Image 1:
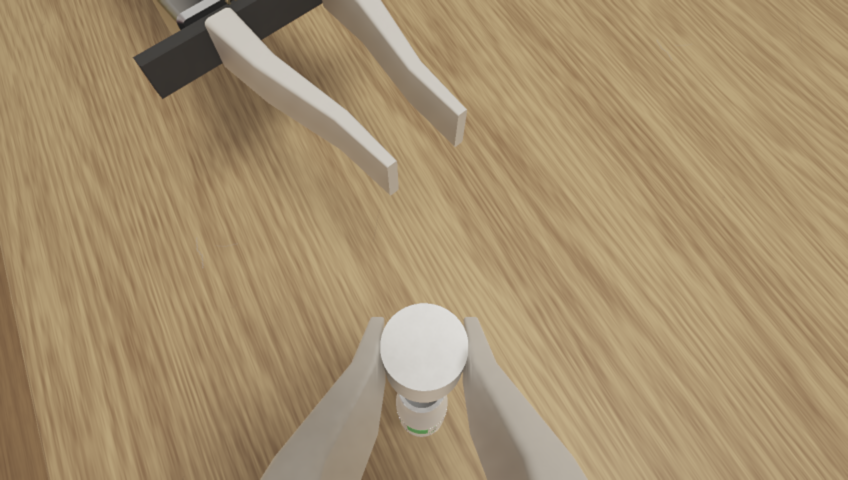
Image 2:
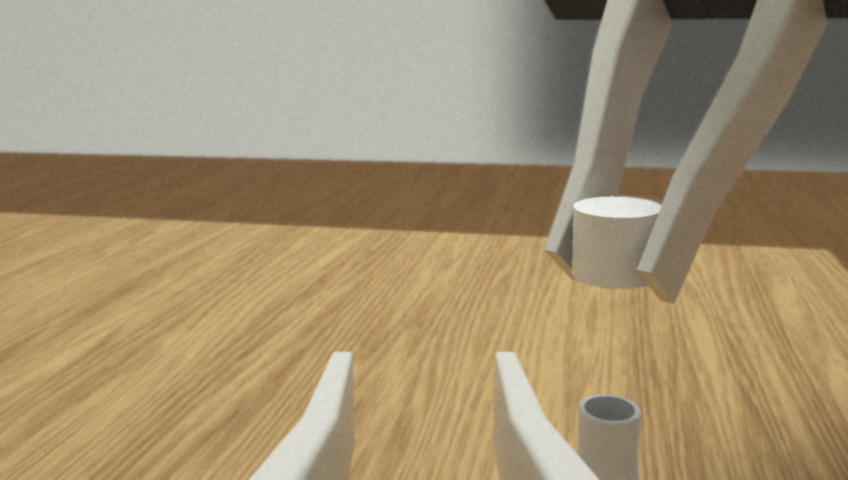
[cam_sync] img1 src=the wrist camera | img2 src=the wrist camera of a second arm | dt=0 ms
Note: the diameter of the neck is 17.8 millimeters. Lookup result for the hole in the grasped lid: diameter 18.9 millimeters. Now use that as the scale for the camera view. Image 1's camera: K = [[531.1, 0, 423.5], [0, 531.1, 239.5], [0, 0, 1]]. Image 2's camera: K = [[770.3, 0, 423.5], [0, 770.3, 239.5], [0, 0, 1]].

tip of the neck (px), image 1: (421, 387)
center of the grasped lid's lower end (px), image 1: (423, 362)
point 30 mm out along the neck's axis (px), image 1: (422, 370)
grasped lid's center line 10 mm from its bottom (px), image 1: (424, 354)
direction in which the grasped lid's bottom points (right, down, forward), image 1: [-0.01, 0.43, 0.90]
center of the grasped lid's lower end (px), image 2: (614, 274)
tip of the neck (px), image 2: (609, 408)
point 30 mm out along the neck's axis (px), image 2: (614, 312)
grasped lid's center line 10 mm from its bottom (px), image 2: (616, 240)
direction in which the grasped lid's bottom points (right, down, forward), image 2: [0.03, 0.96, 0.28]
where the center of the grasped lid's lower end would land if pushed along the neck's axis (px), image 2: (607, 408)
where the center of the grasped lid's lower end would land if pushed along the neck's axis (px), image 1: (423, 386)
